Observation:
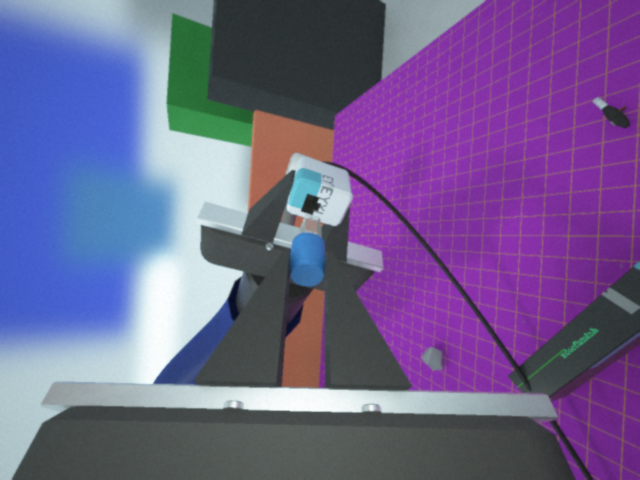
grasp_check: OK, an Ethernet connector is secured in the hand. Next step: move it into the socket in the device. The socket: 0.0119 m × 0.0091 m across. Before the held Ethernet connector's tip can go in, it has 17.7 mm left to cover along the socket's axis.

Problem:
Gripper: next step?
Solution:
It's lined up and straight, so slide it straight in.

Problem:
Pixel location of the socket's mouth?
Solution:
x=309, y=204

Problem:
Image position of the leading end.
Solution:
x=308, y=224

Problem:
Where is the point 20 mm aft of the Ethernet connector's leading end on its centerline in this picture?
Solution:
x=307, y=251

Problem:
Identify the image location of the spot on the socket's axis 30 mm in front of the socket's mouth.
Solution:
x=308, y=240

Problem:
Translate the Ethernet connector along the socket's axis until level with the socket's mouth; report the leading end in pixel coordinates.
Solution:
x=309, y=204

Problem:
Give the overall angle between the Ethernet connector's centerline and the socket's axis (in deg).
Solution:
0°
